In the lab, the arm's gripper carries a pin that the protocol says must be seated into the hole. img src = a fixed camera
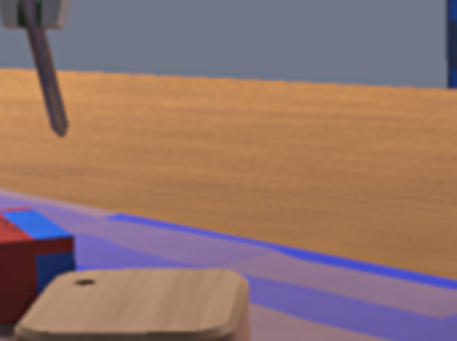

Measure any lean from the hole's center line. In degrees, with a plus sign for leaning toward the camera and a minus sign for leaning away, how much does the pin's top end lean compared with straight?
+19°
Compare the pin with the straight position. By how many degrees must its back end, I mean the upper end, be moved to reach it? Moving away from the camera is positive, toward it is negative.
+19°
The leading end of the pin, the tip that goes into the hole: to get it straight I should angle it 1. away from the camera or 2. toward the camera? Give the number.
2
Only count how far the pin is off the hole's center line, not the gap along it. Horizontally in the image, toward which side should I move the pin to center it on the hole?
The right.
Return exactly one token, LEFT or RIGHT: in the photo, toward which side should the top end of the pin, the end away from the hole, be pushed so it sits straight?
RIGHT
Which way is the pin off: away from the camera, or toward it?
toward
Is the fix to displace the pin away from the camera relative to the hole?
Yes
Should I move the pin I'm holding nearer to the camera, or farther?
I should move it farther.
